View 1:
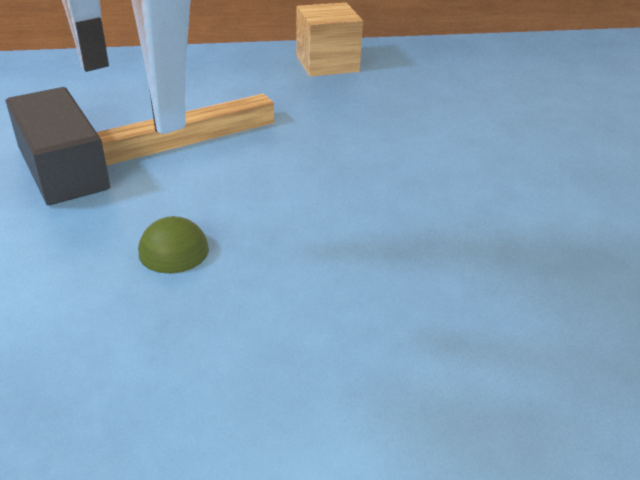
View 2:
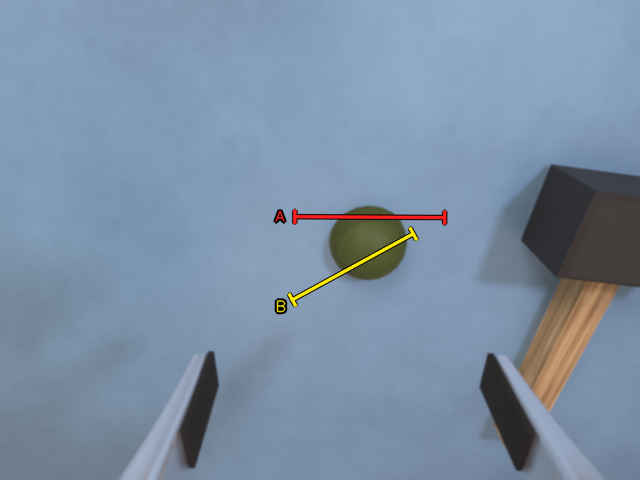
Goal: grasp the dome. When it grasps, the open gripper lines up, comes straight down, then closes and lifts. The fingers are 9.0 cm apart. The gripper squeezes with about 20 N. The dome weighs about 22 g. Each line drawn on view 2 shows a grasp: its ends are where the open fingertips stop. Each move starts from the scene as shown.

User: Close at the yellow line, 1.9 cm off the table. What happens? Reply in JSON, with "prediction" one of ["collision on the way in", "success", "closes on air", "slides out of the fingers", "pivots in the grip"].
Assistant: {"prediction": "slides out of the fingers"}

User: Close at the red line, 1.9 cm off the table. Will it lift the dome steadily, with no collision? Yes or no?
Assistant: No

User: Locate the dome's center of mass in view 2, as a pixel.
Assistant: (369, 248)
